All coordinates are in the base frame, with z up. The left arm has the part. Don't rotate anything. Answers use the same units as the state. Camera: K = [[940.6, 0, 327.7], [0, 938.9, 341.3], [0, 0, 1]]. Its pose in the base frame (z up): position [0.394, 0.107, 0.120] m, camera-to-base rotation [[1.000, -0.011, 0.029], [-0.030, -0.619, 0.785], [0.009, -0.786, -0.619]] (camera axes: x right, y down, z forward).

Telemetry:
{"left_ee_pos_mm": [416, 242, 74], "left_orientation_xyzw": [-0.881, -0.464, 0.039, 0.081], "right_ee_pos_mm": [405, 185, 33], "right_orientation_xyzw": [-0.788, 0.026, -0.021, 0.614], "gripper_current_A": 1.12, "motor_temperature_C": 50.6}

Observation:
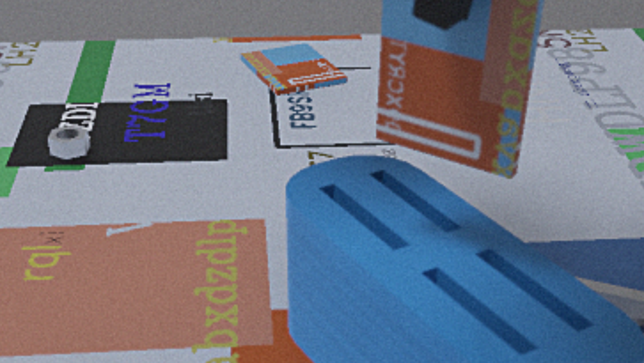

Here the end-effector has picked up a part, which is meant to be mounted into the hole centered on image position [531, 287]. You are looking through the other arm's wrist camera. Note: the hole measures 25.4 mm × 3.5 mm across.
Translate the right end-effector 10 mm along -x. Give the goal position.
[395, 185, 33]
